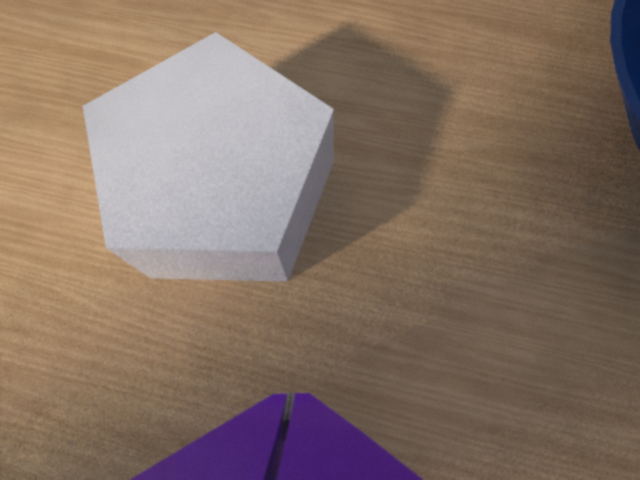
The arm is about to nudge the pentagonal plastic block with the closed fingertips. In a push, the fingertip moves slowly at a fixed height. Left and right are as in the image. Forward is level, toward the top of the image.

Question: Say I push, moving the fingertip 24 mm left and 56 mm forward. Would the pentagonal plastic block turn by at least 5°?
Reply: No.

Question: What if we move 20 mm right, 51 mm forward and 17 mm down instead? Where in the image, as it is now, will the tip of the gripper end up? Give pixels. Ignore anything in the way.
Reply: [352, 254]

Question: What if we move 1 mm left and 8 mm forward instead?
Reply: [289, 373]
